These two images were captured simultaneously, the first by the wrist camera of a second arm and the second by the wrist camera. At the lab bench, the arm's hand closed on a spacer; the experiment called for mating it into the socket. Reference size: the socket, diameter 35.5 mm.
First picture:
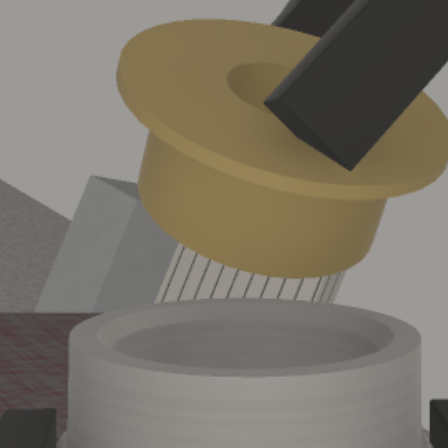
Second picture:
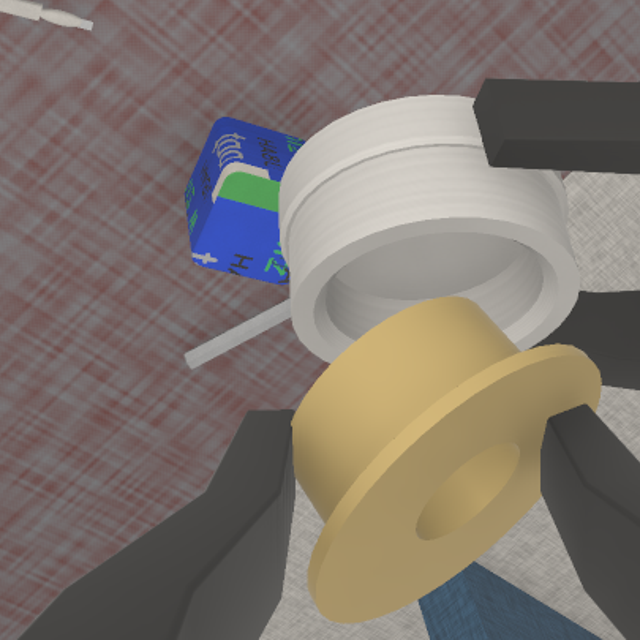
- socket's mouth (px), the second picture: [436, 306]
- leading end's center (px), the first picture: [256, 202]
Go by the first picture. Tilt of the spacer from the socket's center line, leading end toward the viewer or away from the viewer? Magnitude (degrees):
26° away
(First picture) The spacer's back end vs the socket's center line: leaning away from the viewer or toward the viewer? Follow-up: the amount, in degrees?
26° toward
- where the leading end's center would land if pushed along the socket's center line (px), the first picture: [256, 315]
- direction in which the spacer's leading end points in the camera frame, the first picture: [-0.23, 0.91, 0.35]
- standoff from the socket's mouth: 16.1 mm
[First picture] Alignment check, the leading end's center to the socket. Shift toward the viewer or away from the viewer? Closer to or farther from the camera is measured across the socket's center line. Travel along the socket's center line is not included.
toward
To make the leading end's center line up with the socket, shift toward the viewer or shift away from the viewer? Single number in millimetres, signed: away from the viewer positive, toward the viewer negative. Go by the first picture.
-10.1
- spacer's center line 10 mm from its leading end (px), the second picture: [432, 443]
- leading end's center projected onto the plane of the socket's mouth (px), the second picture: [380, 294]
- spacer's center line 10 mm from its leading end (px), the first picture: [273, 142]
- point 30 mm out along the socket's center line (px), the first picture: [246, 105]
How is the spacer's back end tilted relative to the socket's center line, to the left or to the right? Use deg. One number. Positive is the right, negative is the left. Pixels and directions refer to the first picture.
13
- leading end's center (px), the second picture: [391, 390]
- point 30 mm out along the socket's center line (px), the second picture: [465, 494]
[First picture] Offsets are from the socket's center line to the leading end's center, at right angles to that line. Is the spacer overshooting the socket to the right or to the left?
right
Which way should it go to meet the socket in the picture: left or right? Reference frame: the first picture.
Left
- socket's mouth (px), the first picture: [245, 330]
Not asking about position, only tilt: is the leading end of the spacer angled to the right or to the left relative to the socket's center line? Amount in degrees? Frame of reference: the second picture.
29° left
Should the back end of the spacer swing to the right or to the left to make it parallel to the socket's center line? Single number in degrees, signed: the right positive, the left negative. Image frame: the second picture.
-29
